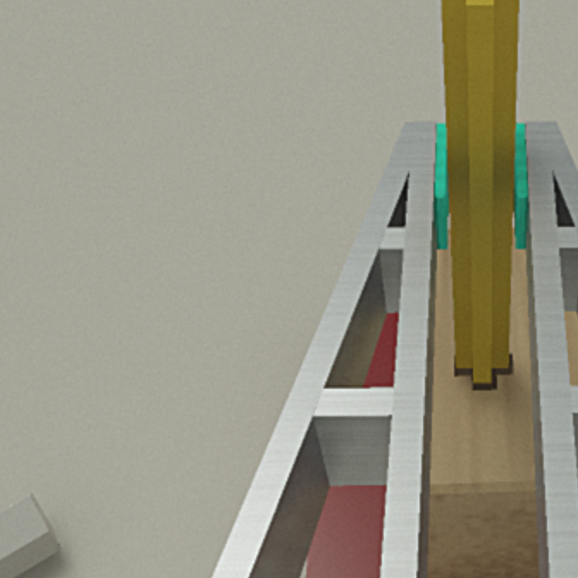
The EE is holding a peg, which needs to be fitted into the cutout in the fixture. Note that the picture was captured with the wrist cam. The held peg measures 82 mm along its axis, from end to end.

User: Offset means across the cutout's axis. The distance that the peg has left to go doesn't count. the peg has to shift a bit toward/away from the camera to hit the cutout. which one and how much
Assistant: away, 0.7 mm
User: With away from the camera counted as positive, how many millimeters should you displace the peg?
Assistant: 0.7 mm
